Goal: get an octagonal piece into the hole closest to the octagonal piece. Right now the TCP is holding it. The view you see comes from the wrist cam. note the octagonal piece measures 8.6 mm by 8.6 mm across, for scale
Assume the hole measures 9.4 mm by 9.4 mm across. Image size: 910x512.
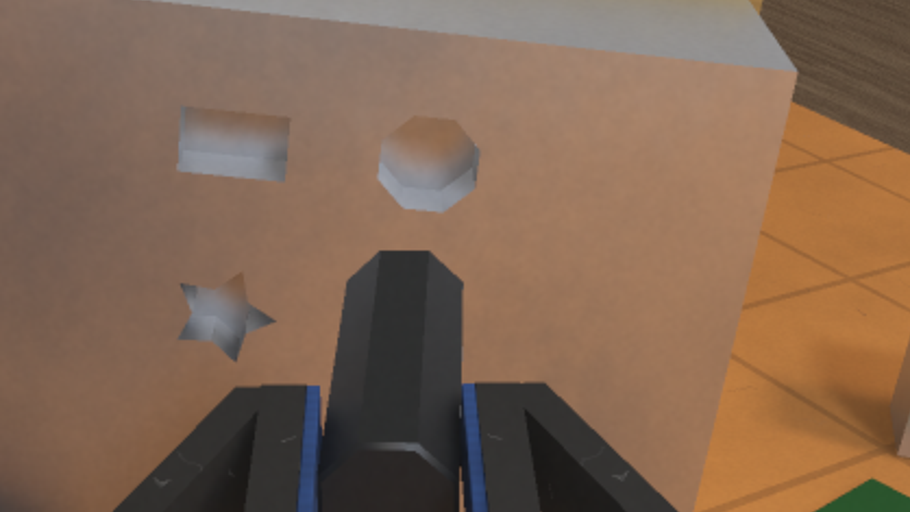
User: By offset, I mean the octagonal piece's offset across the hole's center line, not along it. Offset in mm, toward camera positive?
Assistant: 3.9 mm
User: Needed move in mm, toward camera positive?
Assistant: -3.9 mm
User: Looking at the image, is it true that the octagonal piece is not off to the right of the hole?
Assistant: Yes
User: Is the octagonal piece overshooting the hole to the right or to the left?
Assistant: left
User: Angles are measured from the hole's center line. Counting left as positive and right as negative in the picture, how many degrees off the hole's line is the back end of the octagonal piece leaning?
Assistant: 3°
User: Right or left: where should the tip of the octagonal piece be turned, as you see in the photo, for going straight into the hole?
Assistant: left
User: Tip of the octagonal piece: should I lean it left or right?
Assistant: Left.
